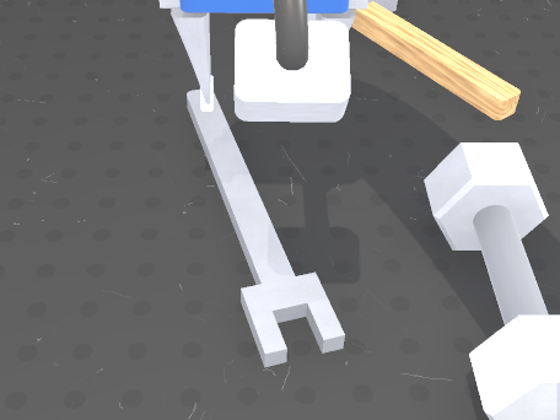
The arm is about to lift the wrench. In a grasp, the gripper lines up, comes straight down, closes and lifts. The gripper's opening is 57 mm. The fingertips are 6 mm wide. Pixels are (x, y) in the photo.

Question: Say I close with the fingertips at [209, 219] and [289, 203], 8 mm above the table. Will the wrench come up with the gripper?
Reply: Yes
